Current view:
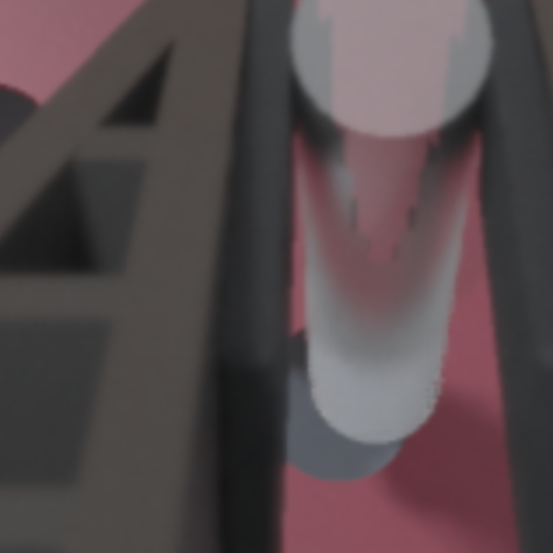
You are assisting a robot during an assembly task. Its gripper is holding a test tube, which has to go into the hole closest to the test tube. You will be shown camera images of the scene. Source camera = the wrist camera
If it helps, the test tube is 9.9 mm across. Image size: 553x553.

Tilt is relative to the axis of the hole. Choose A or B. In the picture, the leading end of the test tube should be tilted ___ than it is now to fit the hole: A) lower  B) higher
B

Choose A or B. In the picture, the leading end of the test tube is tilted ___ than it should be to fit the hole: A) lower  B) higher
A

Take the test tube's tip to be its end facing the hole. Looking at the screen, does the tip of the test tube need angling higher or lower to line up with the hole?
Higher

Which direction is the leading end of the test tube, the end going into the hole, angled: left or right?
right

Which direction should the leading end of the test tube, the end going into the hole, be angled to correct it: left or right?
left

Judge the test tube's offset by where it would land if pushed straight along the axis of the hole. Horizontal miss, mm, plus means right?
1.1 mm

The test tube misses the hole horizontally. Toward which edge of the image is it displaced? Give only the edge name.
right
